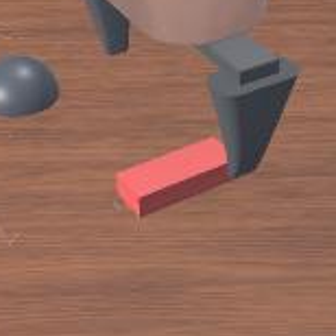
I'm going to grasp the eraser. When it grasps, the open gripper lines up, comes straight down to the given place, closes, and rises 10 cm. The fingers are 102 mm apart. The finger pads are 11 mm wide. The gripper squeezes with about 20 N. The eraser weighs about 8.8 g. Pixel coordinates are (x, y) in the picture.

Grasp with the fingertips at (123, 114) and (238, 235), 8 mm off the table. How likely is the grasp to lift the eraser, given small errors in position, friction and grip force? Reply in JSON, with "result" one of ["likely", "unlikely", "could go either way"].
{"result": "could go either way"}
